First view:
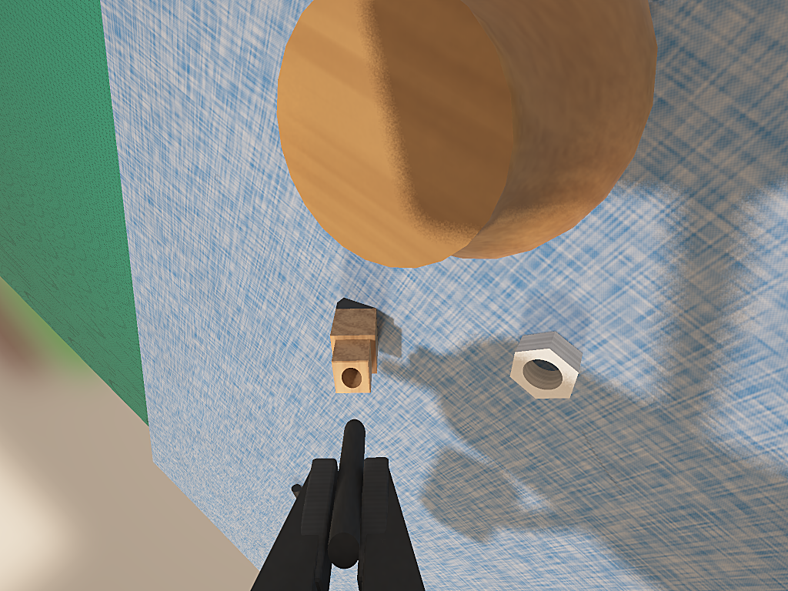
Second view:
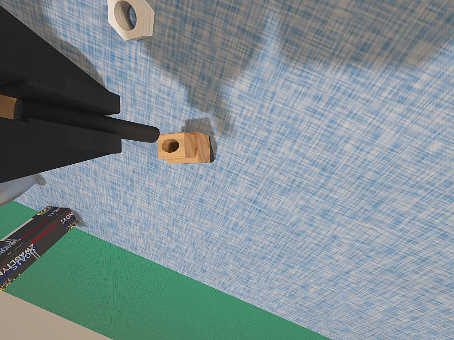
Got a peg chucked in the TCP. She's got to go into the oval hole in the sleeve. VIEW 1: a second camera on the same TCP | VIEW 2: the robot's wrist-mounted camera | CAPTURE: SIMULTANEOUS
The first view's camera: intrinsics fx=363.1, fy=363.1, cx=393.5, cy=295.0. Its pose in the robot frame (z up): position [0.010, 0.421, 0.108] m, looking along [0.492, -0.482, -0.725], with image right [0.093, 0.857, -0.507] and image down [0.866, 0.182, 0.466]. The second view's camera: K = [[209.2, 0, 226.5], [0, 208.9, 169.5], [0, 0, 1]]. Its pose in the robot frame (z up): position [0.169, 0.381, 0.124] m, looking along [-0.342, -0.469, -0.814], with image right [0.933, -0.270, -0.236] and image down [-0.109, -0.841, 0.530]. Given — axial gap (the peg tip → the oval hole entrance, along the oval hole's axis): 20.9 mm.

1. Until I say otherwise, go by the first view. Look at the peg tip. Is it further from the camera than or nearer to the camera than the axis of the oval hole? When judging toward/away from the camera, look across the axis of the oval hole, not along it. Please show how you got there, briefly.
The first view: tip at (354, 432), oval hole at (351, 378)
The second view: tip at (152, 134), oval hole at (170, 145)
Let g be the gap along the axis, d the offset away from the first view's camera, and s the offset to the right in the first view
s ≈ 3.1 mm
In the first view it looks 17.6 mm out along the axis: 0.71 g + 0.7 d - 0.01 s = 17.6
In the second view it looks 8.2 mm out along the axis: 0.54 g - 0.84 d + 0.06 s = 8.2
Solving: g = 21.0 mm, d = 3.9 mm
Answer: Further
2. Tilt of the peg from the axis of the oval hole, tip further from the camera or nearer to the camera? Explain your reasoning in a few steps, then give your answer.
If it were straight, the peg would be seen about 53° from end-on
It's seen about 35° from end-on
Its rear end leans 53 - 35 = 18° nearer to the camera, so its tip points further from the camera
Answer: Further
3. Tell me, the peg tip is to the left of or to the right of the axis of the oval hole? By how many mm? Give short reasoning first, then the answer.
Tip at (354, 432), oval hole at (351, 378)
Gap along the axis ≈ 20.9 mm
Pushed straight in, it lands at (359, 386)
Its miss has a component of 8.1 px to the right
Scale that way ≈ 2.64 px/mm
Offset = 8.1 / 2.64 = 3.1 mm
Answer: Right, 3.1 mm
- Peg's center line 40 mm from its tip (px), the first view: (344, 540)
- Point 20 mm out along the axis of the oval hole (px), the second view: (145, 141)
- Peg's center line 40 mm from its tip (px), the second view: (30, 113)
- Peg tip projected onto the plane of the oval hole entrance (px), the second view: (177, 140)
